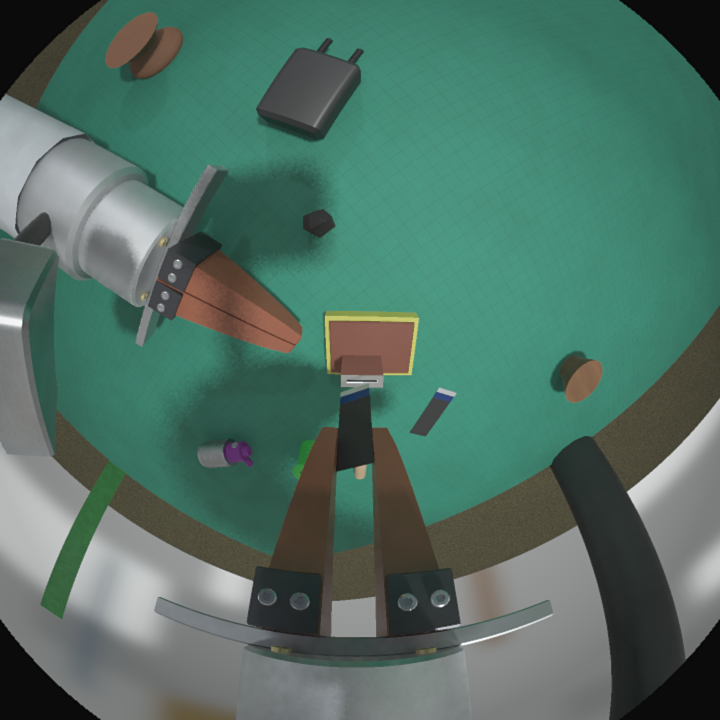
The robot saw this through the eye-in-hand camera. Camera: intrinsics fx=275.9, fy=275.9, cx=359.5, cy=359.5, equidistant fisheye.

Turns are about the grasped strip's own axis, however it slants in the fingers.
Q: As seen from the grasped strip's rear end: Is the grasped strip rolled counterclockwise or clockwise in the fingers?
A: Counterclockwise

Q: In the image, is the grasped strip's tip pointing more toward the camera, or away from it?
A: Away

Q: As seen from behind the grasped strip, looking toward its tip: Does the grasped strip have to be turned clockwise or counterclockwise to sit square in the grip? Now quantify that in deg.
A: Clockwise, 24 degrees

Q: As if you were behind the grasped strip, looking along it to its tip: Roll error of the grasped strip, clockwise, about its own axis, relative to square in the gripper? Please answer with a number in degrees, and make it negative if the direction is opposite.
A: -24

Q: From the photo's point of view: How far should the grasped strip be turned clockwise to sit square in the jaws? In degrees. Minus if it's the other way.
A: 24
